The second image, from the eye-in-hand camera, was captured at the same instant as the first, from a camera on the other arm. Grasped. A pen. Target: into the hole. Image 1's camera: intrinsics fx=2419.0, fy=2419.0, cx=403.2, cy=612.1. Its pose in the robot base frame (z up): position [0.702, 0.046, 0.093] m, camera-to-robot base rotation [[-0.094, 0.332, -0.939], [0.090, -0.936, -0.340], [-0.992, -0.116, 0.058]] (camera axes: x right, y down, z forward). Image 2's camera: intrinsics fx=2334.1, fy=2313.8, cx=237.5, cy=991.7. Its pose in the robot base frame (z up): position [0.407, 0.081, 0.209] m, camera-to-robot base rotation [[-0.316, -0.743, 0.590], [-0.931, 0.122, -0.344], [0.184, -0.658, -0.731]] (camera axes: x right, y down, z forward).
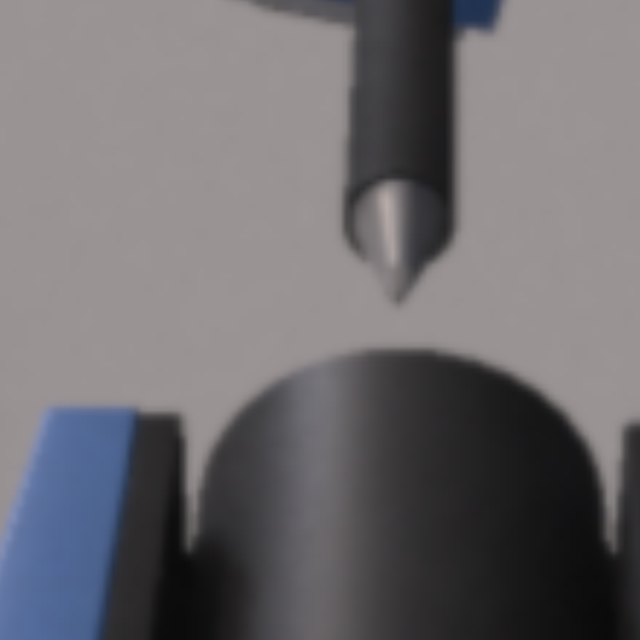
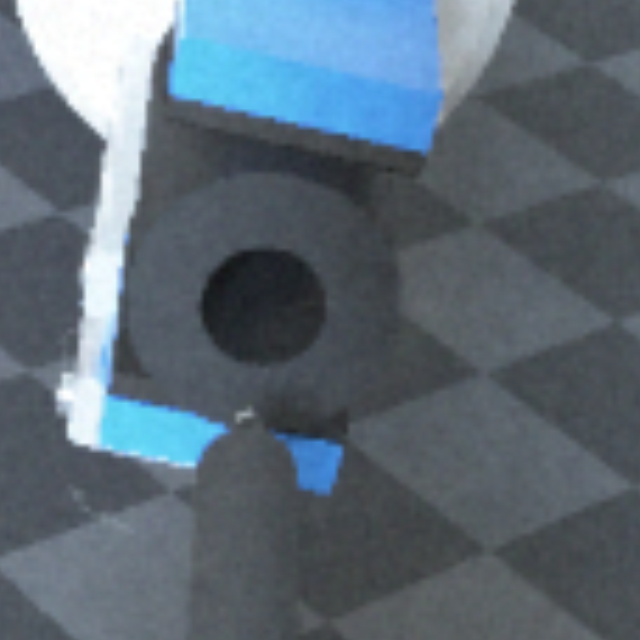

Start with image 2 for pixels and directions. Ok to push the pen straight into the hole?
Not yet. Shift the pen 1 mm right. Then push it straight in.

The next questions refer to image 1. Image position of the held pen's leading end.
[397, 299]

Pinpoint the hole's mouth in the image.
[402, 517]

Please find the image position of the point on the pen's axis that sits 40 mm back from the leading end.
[405, 14]

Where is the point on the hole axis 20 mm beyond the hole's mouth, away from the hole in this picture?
[405, 325]

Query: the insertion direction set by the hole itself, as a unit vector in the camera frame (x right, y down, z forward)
[-0.01, 0.65, -0.76]

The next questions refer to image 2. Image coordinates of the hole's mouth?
[263, 307]

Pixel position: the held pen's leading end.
[247, 414]

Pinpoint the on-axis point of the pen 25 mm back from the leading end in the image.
[244, 581]

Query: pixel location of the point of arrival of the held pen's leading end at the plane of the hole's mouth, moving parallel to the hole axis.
[249, 298]

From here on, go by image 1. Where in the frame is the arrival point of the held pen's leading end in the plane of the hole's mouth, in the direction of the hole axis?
[392, 498]
